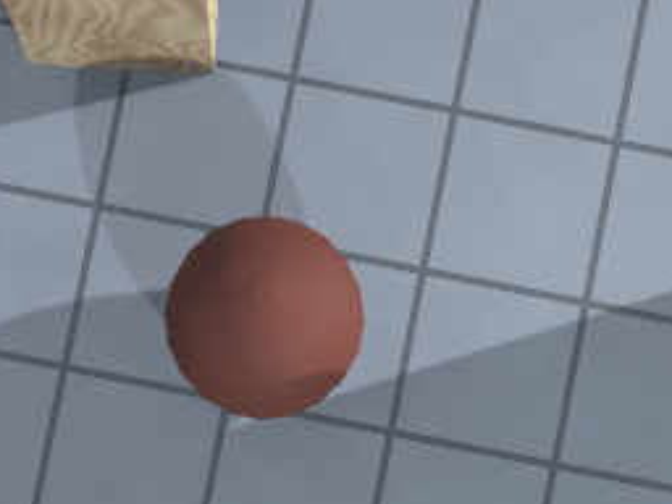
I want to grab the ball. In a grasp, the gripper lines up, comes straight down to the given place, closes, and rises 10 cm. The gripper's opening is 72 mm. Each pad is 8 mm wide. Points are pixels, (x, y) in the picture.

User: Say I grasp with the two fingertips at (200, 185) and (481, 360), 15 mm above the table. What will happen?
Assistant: A finger catches its edge, and pushes it aside.
